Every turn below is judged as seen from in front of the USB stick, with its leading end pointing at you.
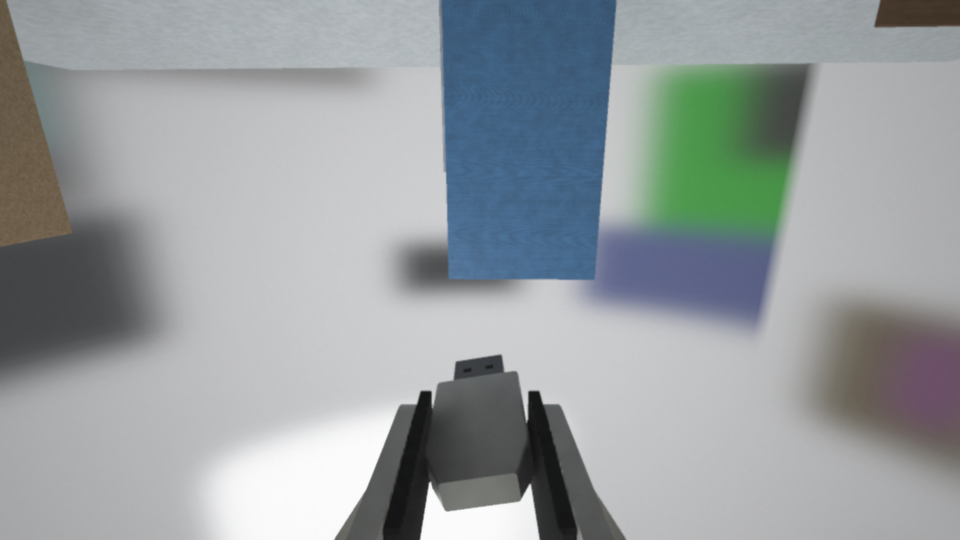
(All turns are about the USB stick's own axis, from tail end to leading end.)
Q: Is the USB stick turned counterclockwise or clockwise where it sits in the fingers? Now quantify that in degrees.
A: clockwise, 10°
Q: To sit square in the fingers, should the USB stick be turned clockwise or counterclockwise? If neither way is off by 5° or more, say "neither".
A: counterclockwise
